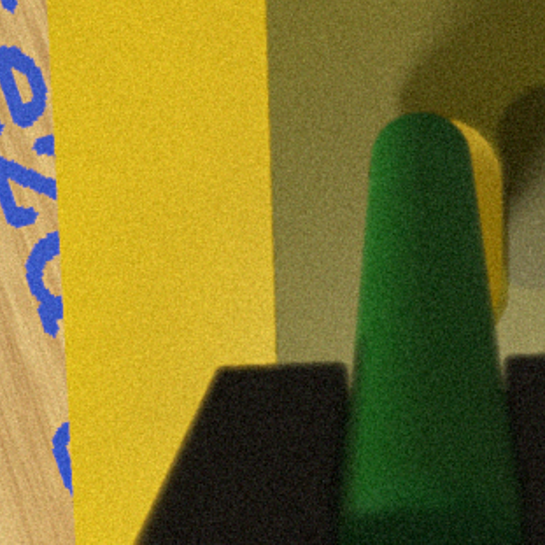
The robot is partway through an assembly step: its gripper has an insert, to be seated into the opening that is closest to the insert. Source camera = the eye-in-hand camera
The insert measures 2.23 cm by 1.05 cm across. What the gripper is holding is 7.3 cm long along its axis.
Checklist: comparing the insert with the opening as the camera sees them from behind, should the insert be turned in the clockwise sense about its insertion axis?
Yes
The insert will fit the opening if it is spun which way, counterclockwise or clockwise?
clockwise
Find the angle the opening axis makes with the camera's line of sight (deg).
20
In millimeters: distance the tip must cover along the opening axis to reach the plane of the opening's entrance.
6.3 mm
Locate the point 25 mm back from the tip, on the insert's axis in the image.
(426, 308)
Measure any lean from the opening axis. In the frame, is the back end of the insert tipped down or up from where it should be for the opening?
down
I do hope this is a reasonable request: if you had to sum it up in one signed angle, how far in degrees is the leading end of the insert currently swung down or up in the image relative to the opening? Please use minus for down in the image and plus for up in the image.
+3°
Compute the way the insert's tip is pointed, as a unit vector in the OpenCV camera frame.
[0.05, -0.21, 0.98]
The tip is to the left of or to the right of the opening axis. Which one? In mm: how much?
0.4 mm left
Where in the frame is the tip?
(423, 211)
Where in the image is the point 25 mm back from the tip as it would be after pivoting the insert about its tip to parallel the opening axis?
(370, 289)
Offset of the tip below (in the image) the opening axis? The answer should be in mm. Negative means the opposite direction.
-4.2
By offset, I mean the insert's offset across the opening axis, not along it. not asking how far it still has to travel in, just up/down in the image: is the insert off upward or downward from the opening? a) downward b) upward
b
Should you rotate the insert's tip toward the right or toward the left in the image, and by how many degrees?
Toward the right, 11°
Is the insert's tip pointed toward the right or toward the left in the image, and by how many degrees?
Toward the left, 11°
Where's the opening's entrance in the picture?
(438, 231)
